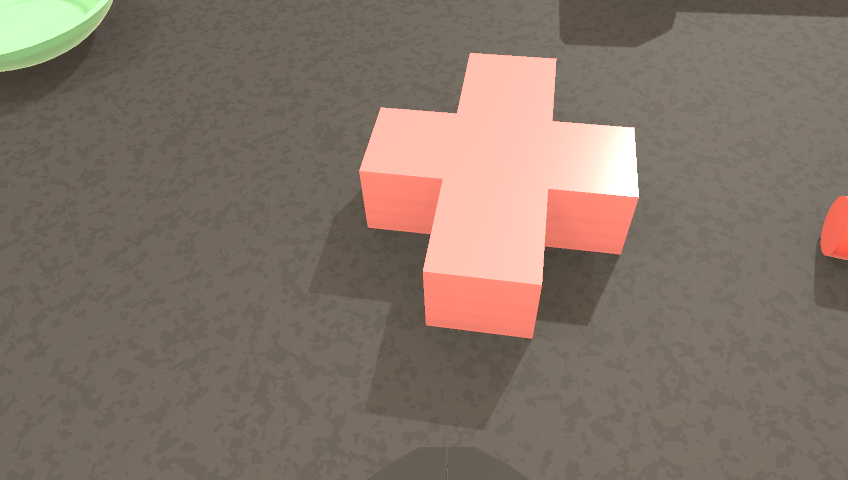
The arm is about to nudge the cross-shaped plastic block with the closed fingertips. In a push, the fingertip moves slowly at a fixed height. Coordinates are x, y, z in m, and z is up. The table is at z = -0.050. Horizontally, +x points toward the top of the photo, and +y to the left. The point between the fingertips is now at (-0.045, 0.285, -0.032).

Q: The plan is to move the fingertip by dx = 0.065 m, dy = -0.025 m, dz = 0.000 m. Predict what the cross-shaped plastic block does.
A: It slides, and turns counterclockwise by about 15° (seen from above).

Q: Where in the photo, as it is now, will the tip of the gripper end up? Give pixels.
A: (537, 204)

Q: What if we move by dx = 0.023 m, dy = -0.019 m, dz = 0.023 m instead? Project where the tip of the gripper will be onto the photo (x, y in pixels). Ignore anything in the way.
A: (542, 284)

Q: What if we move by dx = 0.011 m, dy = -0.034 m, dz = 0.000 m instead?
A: (615, 401)

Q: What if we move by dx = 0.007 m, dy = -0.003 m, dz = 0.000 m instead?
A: (459, 420)
